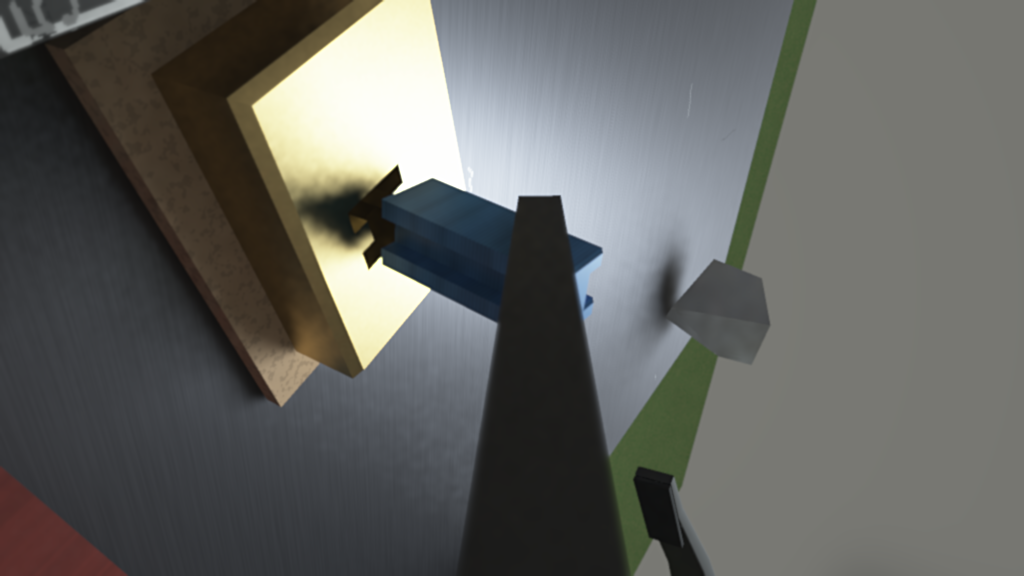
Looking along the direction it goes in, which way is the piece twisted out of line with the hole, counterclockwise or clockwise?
It's twisted 19.1° clockwise out of line.
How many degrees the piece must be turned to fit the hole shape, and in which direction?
19.1° counterclockwise
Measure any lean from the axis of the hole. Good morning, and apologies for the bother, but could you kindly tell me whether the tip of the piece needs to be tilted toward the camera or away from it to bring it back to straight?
Toward
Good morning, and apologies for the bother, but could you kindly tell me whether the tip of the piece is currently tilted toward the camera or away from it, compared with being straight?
Away
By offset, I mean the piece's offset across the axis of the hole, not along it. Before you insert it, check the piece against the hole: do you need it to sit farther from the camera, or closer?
Closer
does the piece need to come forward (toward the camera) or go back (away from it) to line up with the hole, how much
forward, 2.1 mm
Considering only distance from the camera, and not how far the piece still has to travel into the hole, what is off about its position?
It is too far from the camera
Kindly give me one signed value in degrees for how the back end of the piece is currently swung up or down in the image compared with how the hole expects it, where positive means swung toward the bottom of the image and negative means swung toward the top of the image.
+3.9°
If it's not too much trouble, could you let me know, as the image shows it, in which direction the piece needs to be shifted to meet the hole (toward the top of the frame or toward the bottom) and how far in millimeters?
Toward the bottom of the frame, 0.8 mm
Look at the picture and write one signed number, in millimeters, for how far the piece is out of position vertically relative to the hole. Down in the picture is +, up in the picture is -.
-0.8 mm
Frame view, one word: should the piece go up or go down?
down
